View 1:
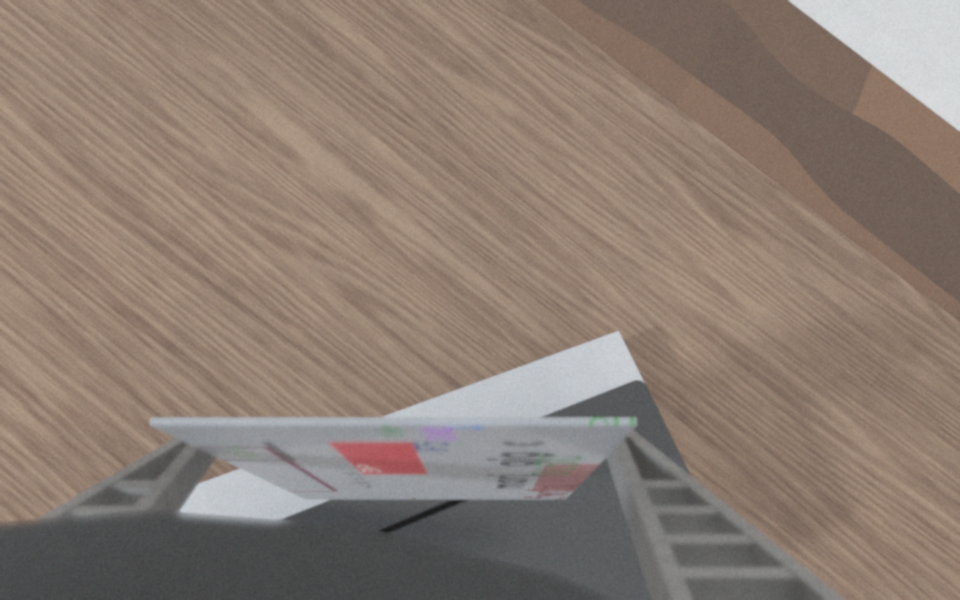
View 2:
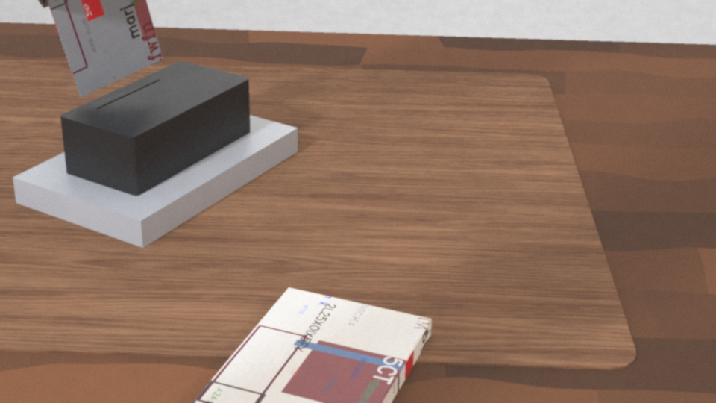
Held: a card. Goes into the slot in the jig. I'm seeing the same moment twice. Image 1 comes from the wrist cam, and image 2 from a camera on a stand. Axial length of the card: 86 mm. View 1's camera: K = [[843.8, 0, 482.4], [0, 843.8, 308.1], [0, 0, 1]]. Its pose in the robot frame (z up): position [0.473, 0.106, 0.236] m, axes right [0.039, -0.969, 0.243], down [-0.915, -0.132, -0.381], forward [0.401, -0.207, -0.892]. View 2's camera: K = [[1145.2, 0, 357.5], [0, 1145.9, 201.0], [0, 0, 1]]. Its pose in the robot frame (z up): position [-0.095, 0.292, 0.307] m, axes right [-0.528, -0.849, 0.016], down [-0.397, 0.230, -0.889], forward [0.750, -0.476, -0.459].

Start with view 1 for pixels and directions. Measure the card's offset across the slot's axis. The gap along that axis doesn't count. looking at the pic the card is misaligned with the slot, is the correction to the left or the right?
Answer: to the right
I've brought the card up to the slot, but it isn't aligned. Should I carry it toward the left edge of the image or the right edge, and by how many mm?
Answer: The right edge, 3.1 mm
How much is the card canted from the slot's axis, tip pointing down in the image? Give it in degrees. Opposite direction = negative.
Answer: -5
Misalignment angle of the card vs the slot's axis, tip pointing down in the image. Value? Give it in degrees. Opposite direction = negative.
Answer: -5
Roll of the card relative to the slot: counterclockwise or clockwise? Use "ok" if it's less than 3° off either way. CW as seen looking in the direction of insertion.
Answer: clockwise
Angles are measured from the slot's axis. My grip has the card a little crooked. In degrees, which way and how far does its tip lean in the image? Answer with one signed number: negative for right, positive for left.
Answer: -14°
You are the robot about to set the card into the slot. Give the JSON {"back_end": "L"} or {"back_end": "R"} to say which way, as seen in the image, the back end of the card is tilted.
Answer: {"back_end": "L"}
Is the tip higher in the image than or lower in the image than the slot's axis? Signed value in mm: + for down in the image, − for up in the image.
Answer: -0.3
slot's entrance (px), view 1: (439, 507)
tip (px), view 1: (435, 497)
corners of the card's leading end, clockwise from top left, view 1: (311, 495), (558, 495), (558, 499), (311, 499)
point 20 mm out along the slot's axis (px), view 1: (459, 490)
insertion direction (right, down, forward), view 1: [-0.24, 0.38, 0.89]
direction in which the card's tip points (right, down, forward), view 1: [0.00, 0.31, 0.95]
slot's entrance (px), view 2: (128, 93)
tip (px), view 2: (122, 77)
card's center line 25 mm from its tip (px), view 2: (110, 41)
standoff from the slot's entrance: 10.5 mm
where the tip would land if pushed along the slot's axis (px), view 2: (123, 94)
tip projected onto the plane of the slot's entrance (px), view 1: (425, 505)
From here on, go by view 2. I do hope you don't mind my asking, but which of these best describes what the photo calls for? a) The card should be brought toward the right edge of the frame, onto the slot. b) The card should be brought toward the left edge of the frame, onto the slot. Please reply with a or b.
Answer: a
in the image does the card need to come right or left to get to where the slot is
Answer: right
